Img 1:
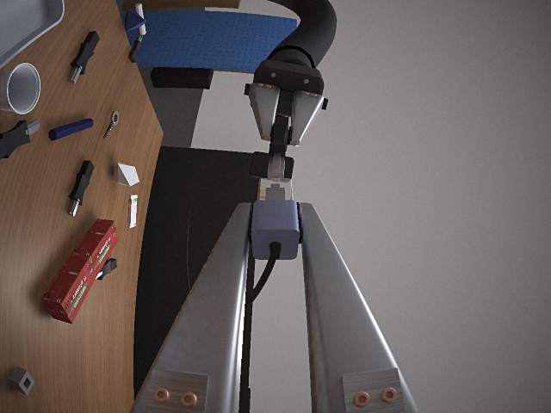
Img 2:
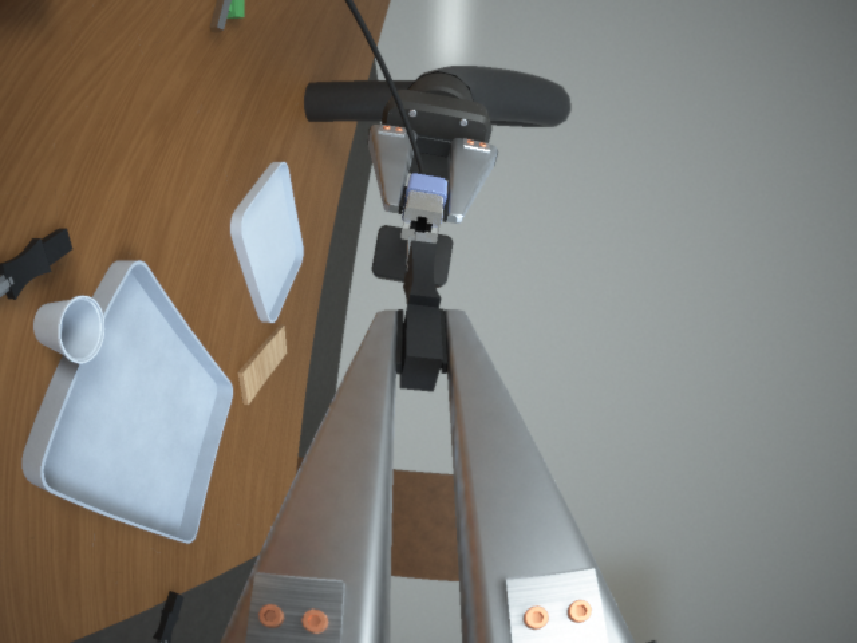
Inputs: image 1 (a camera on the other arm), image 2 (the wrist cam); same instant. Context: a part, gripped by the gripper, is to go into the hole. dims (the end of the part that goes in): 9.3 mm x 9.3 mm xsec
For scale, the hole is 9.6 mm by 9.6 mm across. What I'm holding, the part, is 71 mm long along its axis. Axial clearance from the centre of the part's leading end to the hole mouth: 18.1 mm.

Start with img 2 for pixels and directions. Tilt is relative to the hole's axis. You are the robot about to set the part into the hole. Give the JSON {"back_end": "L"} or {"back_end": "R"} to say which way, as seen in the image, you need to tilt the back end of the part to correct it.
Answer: {"back_end": "L"}
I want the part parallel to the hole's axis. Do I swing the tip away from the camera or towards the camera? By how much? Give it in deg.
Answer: 0 degrees
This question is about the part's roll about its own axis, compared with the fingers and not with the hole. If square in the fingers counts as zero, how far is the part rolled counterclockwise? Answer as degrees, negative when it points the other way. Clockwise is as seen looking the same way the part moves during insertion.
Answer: -10
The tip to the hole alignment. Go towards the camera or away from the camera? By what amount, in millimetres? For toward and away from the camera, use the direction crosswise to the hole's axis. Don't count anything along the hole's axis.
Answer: 3 mm away
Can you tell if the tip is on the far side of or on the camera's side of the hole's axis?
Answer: camera's side
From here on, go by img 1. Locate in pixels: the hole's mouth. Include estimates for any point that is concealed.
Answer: x=275, y=191
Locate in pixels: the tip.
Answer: x=275, y=175
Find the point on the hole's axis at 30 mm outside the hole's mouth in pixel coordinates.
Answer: x=275, y=160
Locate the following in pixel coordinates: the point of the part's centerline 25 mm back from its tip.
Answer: x=278, y=153
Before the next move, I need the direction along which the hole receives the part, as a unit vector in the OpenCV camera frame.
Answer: [0.00, 0.66, -0.75]
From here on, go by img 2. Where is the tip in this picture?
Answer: x=419, y=241
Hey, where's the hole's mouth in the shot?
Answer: x=421, y=226
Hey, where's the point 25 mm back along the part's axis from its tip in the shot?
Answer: x=419, y=278
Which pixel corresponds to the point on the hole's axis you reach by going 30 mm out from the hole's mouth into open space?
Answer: x=415, y=263
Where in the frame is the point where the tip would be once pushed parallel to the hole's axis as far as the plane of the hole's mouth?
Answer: x=422, y=221
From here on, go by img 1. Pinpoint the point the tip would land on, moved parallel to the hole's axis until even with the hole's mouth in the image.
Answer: x=275, y=195
